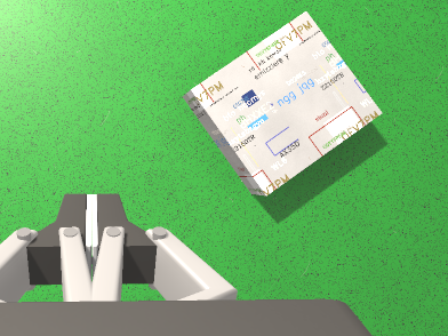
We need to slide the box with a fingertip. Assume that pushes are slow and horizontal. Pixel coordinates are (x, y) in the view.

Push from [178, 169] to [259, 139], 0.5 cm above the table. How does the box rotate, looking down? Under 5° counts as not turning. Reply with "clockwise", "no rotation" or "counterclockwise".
counterclockwise
